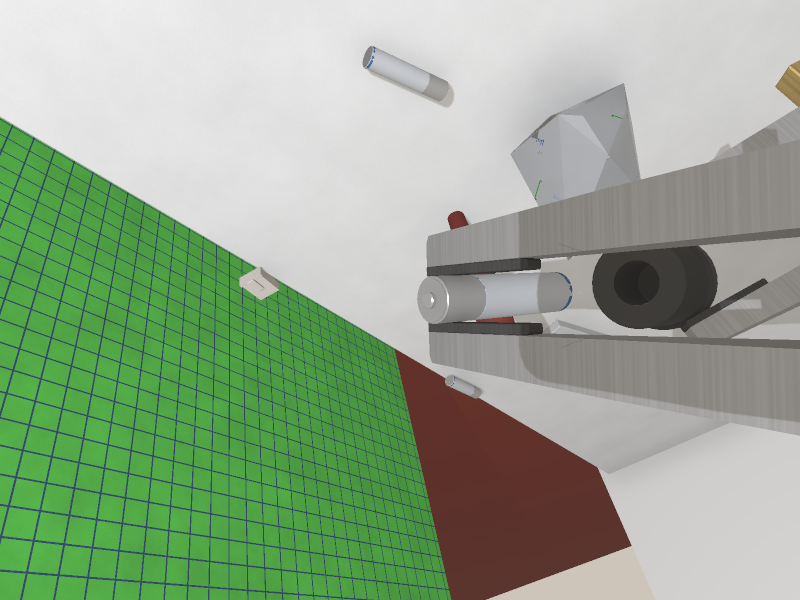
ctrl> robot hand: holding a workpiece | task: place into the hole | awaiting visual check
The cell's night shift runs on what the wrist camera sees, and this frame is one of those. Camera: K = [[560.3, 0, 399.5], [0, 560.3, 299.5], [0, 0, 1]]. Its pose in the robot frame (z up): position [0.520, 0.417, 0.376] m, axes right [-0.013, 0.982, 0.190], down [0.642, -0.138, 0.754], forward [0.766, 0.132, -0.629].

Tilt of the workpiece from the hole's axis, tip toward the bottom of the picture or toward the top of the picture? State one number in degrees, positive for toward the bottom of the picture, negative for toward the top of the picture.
-1.8
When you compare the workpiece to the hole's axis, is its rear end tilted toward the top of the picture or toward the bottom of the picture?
Down
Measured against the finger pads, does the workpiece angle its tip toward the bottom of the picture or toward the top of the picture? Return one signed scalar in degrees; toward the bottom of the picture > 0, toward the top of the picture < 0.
-1.6
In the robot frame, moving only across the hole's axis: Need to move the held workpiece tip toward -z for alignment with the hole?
No
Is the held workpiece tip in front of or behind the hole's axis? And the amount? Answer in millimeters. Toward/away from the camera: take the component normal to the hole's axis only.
12 mm behind
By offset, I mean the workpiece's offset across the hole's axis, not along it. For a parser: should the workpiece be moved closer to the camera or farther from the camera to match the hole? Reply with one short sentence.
It should be moved closer to the camera.
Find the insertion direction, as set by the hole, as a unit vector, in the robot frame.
[0.54, 0.77, -0.34]
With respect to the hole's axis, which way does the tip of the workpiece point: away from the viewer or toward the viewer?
Toward
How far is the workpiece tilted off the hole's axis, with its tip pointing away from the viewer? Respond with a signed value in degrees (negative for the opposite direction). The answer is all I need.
-9.2
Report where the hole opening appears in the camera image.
(636, 282)
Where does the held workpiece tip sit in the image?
(556, 291)
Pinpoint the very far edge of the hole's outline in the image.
(613, 283)
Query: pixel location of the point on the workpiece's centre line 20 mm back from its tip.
(505, 295)
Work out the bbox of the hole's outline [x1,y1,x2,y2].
[613, 260, 659, 305]
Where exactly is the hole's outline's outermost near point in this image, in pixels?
(659, 282)
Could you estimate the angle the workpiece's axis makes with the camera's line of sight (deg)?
36.7
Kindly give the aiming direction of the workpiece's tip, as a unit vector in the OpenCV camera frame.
[0.79, -0.05, 0.61]
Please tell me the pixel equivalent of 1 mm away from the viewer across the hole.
3.6
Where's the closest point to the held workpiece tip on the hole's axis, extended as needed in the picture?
(600, 282)
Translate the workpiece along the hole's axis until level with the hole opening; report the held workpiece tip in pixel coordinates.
(594, 291)
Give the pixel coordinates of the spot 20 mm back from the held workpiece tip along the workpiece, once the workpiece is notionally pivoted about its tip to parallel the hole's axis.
(516, 292)
